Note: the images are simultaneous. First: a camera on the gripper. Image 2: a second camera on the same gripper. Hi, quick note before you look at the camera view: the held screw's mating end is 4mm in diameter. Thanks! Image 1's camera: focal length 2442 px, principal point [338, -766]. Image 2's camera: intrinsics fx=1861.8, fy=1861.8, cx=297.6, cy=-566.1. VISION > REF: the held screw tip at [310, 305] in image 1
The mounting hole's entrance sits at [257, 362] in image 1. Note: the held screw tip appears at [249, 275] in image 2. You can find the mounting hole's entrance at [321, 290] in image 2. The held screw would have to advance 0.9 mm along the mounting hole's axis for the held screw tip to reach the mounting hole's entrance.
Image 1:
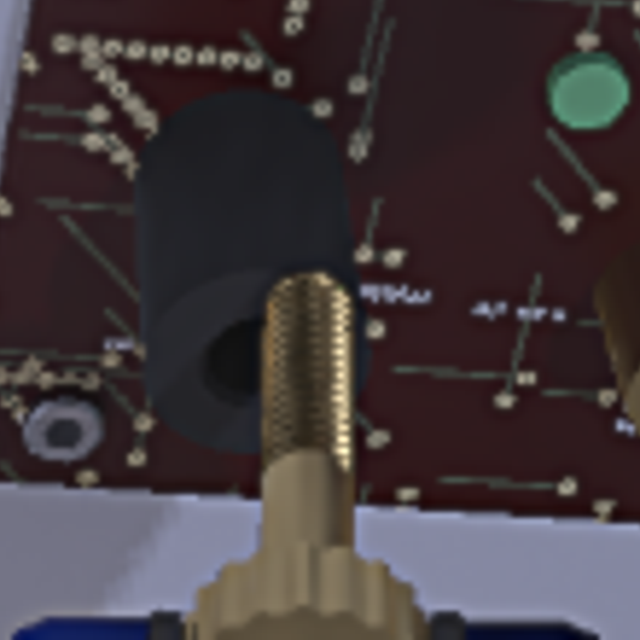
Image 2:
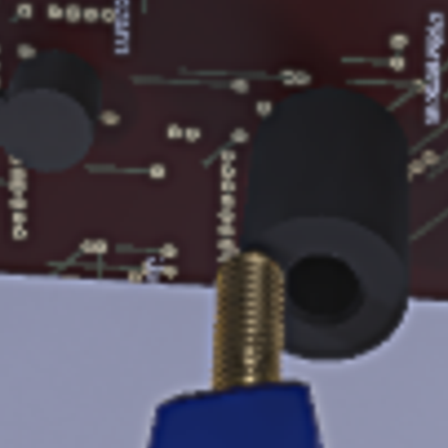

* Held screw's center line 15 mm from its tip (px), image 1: [306, 600]
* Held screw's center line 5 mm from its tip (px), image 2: [247, 344]
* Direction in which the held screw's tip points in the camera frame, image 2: [0.00, -0.37, 0.93]
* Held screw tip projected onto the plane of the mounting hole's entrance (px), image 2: [250, 264]
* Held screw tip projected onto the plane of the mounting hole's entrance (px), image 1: [308, 289]

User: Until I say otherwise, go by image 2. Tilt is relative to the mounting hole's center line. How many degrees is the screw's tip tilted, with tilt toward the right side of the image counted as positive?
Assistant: -4°

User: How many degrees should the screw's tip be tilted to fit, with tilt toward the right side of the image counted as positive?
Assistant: 4°

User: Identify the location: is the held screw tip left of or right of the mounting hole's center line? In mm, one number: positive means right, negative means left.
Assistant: -4

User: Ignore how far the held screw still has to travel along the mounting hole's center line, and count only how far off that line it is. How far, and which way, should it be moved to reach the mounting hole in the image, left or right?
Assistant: 4 mm right

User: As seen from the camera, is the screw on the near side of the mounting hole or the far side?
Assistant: near

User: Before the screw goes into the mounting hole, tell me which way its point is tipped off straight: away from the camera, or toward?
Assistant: Toward

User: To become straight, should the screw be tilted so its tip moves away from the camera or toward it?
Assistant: It should be tilted so its tip moves away from the camera.
